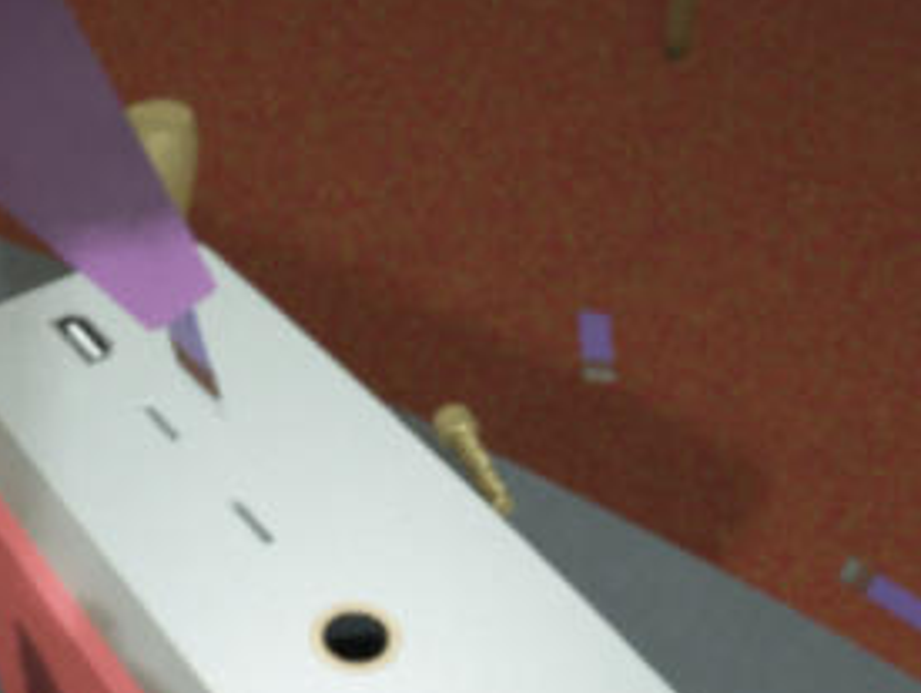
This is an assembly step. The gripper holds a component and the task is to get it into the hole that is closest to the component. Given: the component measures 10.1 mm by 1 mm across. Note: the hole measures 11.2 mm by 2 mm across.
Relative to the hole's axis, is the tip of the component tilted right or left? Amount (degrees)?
Right, 9°
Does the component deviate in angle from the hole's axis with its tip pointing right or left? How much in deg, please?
Right, 9°
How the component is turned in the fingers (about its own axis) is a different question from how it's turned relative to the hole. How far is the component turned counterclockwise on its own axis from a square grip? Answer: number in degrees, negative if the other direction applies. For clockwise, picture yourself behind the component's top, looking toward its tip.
+12
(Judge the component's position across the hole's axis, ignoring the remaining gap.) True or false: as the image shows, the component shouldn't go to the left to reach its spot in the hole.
True
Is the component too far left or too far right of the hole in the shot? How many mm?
Left, 6.1 mm
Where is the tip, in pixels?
[205, 399]
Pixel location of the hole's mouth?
[251, 519]
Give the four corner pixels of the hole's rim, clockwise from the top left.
[226, 500], [237, 495], [276, 538], [264, 543]
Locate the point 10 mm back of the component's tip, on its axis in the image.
[190, 352]
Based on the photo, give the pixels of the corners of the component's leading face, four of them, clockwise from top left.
[183, 382], [188, 379], [227, 416], [222, 420]
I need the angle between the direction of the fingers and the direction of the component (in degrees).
15°
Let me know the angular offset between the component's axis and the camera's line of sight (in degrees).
44°
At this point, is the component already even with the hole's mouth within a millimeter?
No
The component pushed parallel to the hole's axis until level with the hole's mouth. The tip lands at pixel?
[212, 520]
